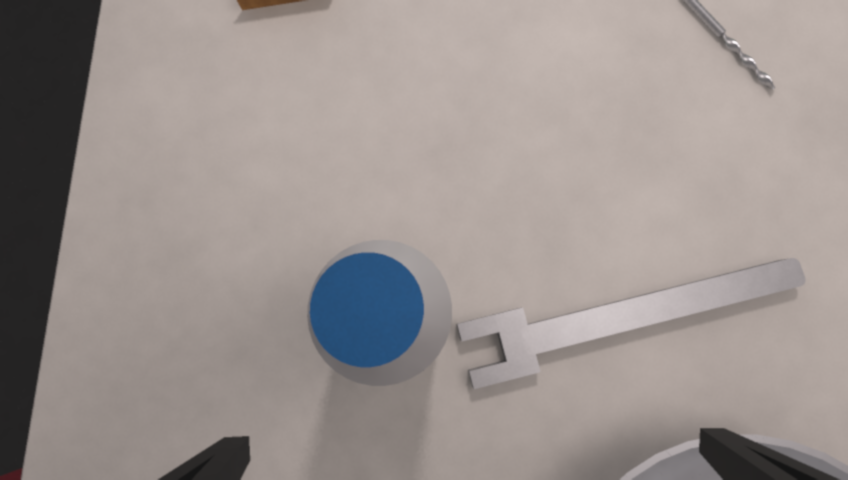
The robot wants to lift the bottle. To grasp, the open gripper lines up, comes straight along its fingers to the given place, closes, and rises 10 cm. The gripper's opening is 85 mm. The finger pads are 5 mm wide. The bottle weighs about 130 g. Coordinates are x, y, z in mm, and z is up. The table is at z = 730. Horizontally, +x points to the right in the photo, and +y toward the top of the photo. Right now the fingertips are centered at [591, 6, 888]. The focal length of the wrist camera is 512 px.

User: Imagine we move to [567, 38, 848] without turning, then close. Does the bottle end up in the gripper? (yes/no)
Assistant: yes

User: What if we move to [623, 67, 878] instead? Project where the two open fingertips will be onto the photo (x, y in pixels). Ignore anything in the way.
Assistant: [422, 152] and [795, 147]

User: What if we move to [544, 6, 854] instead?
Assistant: [110, 414] and [445, 409]
